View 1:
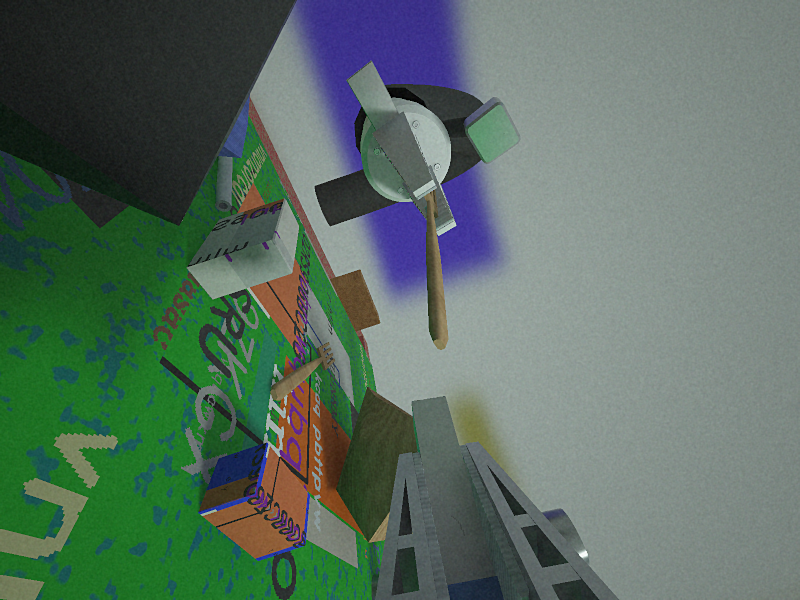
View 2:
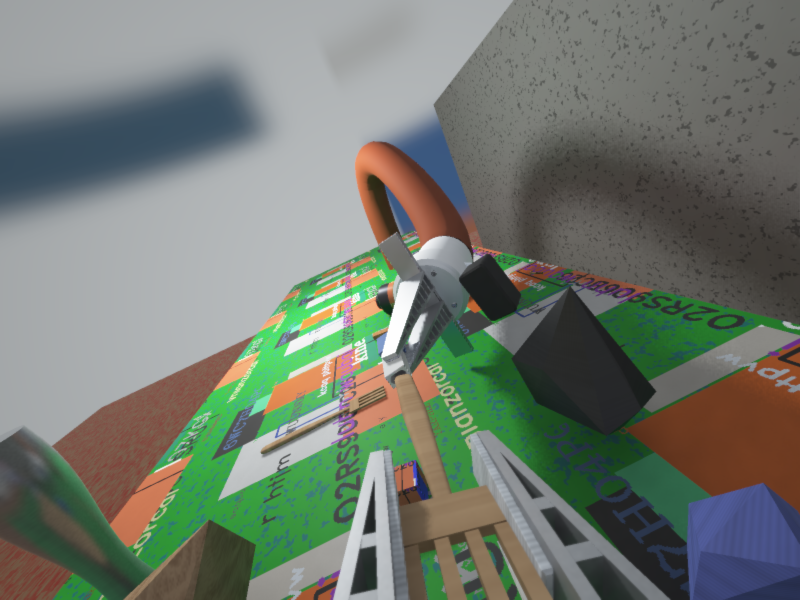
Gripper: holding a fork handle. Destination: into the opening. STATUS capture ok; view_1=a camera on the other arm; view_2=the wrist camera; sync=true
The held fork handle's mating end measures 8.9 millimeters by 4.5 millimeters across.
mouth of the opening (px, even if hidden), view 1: [428, 412]
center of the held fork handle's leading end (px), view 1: [439, 344]
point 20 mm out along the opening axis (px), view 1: [416, 356]
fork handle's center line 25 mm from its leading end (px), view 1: [435, 291]
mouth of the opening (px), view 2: [398, 377]
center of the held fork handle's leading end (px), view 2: [402, 377]
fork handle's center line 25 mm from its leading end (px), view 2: [408, 392]
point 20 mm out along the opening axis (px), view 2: [402, 394]
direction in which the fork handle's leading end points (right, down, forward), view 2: [-0.08, -0.02, 1.00]
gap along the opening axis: 18.9 mm
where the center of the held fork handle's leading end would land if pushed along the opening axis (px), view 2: [398, 362]
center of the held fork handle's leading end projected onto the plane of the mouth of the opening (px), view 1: [455, 396]

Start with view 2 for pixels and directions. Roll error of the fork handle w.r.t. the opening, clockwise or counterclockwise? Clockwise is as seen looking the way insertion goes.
clockwise

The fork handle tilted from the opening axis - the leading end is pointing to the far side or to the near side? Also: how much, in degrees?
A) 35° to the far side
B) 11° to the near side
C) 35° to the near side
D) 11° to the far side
D

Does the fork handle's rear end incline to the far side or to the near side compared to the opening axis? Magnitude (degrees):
11° to the near side

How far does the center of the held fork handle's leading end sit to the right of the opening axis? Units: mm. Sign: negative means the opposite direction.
+2.2

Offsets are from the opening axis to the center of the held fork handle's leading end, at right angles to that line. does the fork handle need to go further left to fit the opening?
yes

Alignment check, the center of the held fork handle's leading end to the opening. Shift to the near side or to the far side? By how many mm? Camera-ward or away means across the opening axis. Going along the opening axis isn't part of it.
8.6 mm to the far side

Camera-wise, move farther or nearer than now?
Farther
